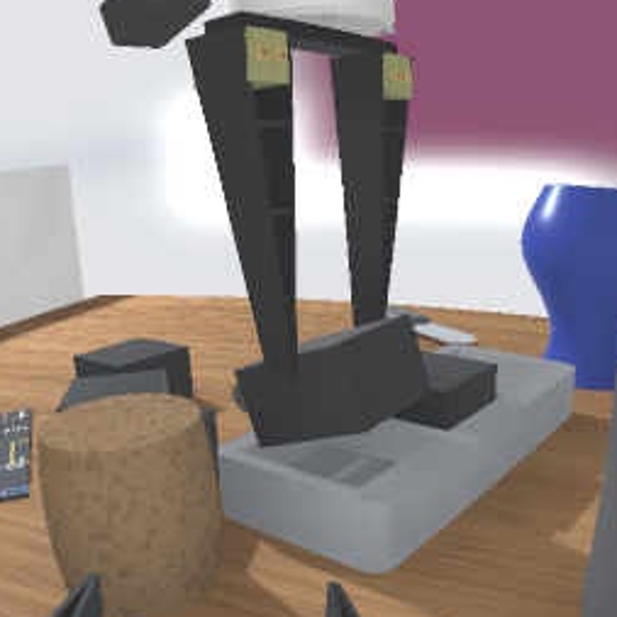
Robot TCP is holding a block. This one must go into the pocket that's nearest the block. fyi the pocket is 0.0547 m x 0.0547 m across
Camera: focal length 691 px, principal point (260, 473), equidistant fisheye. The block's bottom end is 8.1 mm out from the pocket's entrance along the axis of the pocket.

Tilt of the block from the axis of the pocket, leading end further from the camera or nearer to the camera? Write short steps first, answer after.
If it were straight, the block would be seen about 70° from end-on
It's seen about 80° from end-on
Its tail end leans 80 - 70 = 10° further from the camera, so its leading end points nearer to the camera
Final answer: Nearer
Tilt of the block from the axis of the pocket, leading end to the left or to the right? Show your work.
Leading end at (347, 419)
30 mm back along its center line: (323, 343)
If it were straight, that would be at (345, 341)
The difference has a component of 22.6 px to the left
At about 2.73 px/mm, that's 22.6 / 2.73 = 8.3 mm
Its tail end leans asin(8.3 / 30) = 16° that way, so its leading end points to the right
Final answer: Right
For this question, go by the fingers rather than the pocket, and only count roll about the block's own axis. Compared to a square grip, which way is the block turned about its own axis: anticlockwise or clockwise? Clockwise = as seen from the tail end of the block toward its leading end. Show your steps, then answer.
Across its leading end, its midline runs from (299, 427) to (401, 410)
Square in the fingers, that would run from (302, 426) to (399, 411)
So it's rolled about 3° anticlockwise
Final answer: Anticlockwise
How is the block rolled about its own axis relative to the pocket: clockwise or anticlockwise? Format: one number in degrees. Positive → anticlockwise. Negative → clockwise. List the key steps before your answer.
Across its leading end, its midline runs from (299, 427) to (401, 410)
Matched to the pocket, that would run from (302, 426) to (398, 411)
So it's rolled about 4° anticlockwise
Final answer: 4
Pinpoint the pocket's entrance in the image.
(340, 443)
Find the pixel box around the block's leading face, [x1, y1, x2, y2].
[262, 391, 430, 448]
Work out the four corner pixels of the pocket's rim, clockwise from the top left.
(237, 451), (327, 409), (439, 436), (358, 488)
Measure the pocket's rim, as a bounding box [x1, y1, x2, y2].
[237, 409, 439, 488]
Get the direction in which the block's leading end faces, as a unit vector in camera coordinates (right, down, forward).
[0.32, 0.92, 0.21]
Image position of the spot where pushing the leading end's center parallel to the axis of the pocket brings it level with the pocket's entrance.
(348, 439)
